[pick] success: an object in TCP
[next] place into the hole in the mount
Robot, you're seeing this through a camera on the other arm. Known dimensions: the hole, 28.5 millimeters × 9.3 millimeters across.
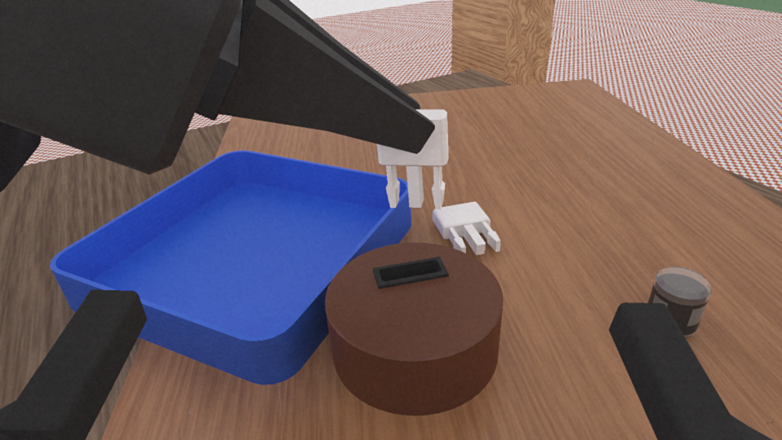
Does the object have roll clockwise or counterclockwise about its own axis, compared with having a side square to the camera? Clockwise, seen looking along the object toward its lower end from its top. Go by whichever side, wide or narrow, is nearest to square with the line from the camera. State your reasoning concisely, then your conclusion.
Across its lower end, its midline runs from (391,203) to (442,205)
Square to the camera, that would run from (391,206) to (442,202)
So it's rolled about 13° clockwise
=> Clockwise
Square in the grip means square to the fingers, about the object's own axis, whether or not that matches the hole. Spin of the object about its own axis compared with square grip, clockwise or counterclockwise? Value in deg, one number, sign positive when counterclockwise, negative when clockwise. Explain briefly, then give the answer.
Across its lower end, its midline runs from (391,203) to (442,205)
Square in the fingers, that would run from (391,209) to (441,199)
So it's rolled about 26° clockwise
=> -26
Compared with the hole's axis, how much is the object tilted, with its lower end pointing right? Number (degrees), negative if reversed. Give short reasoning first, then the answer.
Lower end at (416,204)
20 mm back along its center line: (414,166)
If it were straight, that would be at (415,166)
The difference has a component of 1.9 px left
At about 2.21 px/mm, that's 1.9 / 2.21 = 0.9 mm
Its top leans asin(0.9 / 20) = 3° that way, so its lower end points right
=> 3
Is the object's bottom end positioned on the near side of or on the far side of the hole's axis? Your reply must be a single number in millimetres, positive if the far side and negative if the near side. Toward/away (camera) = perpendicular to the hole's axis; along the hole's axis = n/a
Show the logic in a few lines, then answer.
Lower end at (416,204), hole at (410,270)
Gap along the axis ≈ 23.7 mm
Pushed straight in, it lands at (417,245)
Its miss has a component of 24.7 px to the far side
Scale that way ≈ 1.24 px/mm
Offset = 24.7 / 1.24 = 19.9 mm
=> 19.9
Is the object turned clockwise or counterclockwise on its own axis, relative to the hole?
Clockwise
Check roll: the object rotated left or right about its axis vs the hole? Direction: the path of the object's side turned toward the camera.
Left
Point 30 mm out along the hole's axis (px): (408,215)
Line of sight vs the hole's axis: 52 degrees
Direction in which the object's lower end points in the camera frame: [0.09, 0.85, 0.51]
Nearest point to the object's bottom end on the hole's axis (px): (408,227)
